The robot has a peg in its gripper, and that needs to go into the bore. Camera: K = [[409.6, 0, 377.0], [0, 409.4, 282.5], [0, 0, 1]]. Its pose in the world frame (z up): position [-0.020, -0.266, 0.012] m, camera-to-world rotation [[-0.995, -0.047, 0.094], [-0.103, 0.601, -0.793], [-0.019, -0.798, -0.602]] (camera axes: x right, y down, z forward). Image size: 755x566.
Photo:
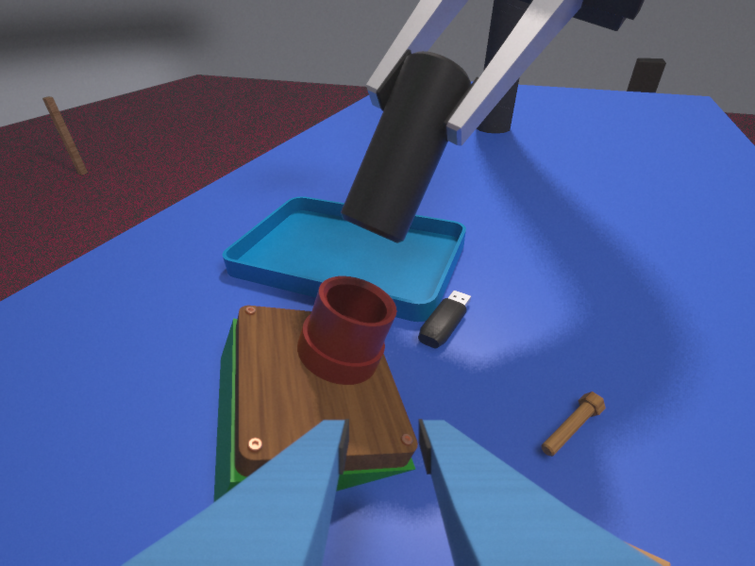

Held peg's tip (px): (370, 231)
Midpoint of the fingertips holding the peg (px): (411, 117)
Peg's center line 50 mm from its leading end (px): (420, 116)
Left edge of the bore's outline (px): (328, 288)
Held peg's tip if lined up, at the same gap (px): (382, 235)
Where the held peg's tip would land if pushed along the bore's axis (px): (347, 295)

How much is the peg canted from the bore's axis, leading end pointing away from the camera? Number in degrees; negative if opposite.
-23

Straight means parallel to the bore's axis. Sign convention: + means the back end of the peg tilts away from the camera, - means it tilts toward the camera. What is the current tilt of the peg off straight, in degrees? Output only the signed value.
+23

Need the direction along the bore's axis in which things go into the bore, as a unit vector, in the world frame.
[0.33, 0.13, -0.94]

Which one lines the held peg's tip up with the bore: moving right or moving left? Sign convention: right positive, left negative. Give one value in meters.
0.0055

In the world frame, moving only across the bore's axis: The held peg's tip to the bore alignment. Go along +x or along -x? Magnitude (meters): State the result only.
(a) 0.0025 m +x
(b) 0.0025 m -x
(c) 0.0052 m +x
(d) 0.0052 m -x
d

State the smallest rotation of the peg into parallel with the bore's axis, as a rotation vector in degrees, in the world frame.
[-21, 5, -7]

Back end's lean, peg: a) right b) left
a

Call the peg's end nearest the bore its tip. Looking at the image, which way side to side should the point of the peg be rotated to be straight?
Right
